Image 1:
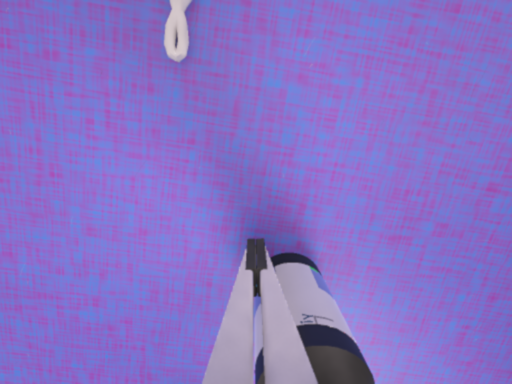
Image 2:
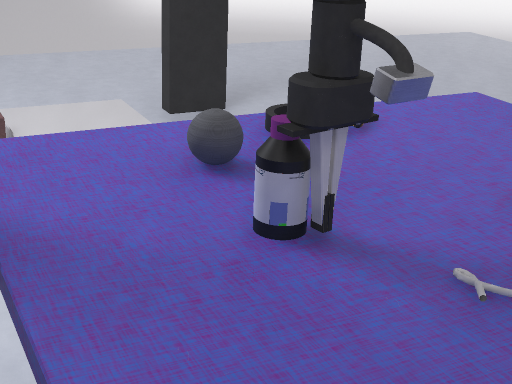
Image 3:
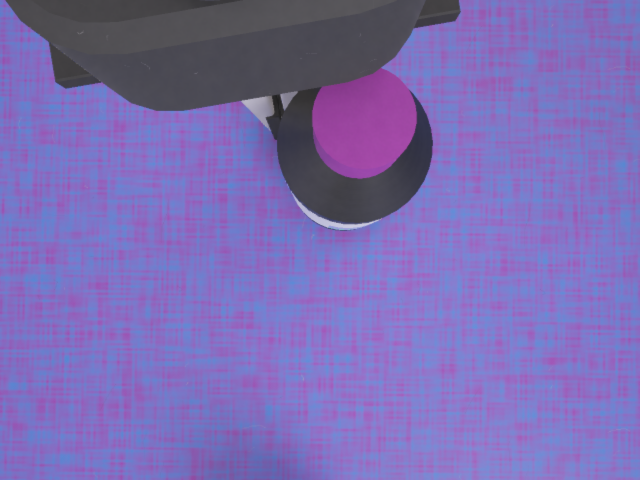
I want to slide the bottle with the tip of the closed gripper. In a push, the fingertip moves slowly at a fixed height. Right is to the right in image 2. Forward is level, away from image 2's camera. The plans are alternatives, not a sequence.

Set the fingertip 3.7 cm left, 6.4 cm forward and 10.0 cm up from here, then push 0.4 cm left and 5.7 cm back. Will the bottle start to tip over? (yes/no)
yes

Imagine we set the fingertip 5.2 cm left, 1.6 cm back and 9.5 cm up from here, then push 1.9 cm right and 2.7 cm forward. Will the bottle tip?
Yes

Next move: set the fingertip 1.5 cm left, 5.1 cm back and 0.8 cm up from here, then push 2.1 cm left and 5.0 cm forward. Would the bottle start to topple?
No.

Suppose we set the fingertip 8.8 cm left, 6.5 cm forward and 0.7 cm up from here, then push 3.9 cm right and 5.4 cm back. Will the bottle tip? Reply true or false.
false
